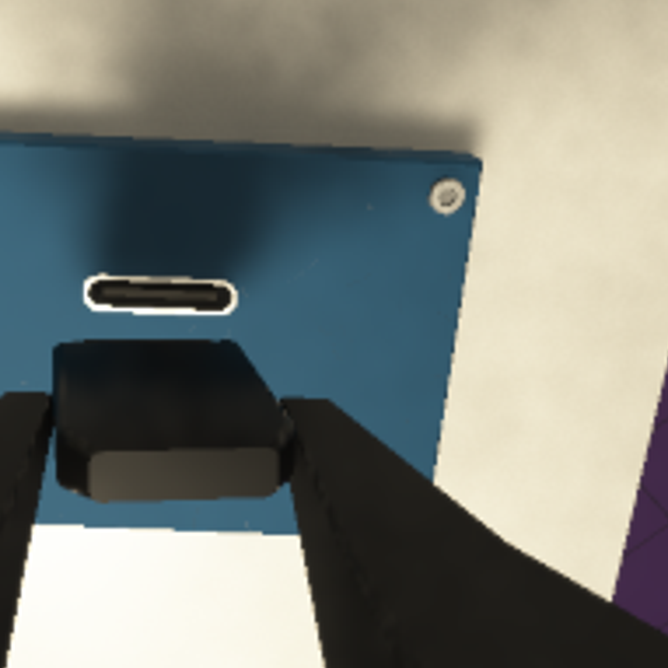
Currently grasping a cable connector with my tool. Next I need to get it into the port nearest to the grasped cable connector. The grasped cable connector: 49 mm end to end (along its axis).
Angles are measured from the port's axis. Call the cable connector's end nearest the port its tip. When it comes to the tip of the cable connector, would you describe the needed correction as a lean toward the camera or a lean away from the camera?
Toward
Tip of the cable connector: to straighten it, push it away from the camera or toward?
Toward
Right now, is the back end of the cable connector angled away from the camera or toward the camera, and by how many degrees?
Toward the camera, 5 degrees
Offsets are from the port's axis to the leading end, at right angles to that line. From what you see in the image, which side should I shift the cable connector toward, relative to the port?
The right
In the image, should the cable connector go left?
No
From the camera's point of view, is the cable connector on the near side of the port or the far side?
The far side.
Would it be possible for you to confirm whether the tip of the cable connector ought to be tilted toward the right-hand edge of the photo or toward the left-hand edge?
It ought to be tilted toward the right-hand edge.
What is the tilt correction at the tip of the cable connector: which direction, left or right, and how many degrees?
Right, 7°
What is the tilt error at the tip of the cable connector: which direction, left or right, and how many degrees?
Left, 7°
